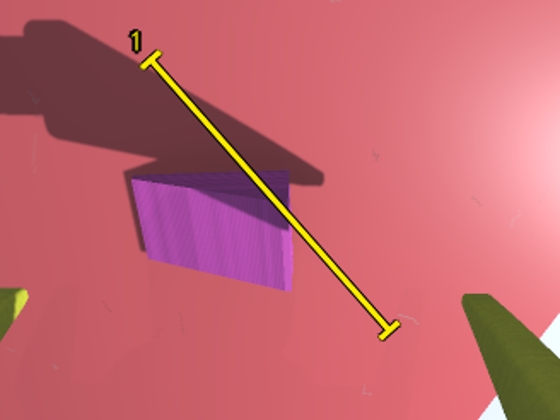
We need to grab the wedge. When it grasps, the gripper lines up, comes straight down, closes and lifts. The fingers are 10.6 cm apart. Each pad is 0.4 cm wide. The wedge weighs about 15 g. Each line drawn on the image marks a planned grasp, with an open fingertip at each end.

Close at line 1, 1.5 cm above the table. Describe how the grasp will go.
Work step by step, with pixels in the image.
Open fingertips: (150, 59) and (389, 330)
Way in: clear.
The fingers overlap it by 0.6 cm from their tips.
They meet a corner or a slope.
That's too steep for friction to hold.
Answer: It slips out as the fingers close.
